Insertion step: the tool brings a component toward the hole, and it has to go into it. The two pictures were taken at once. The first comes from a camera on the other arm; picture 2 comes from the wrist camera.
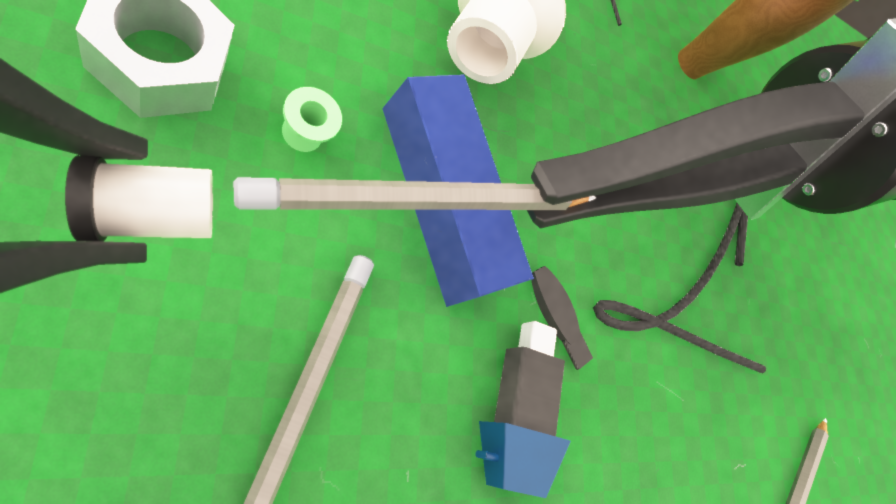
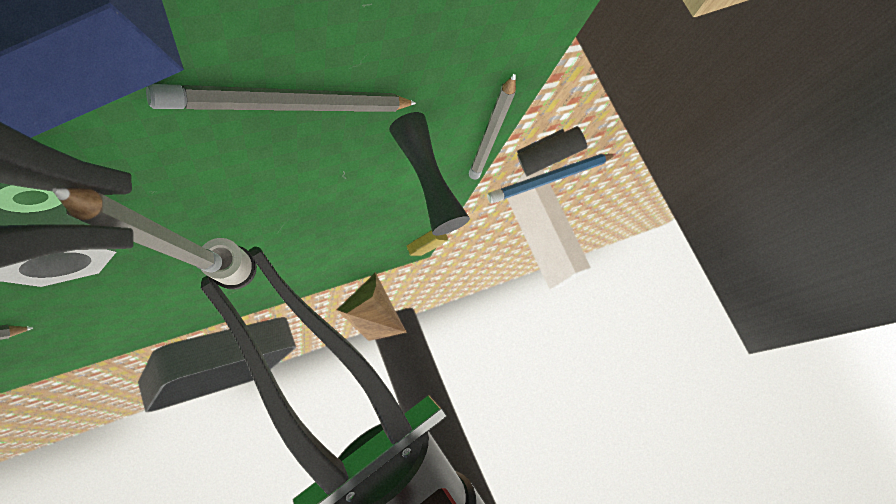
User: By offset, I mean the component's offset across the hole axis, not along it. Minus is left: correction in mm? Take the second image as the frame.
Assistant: 1.5 mm

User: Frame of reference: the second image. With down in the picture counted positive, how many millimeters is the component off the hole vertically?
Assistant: 2.8 mm

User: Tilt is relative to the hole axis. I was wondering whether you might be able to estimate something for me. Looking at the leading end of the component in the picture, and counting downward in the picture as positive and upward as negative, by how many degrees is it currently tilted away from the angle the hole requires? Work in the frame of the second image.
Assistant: -2°

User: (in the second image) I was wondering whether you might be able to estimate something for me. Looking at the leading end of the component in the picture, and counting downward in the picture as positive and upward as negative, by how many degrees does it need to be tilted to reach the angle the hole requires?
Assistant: +2°
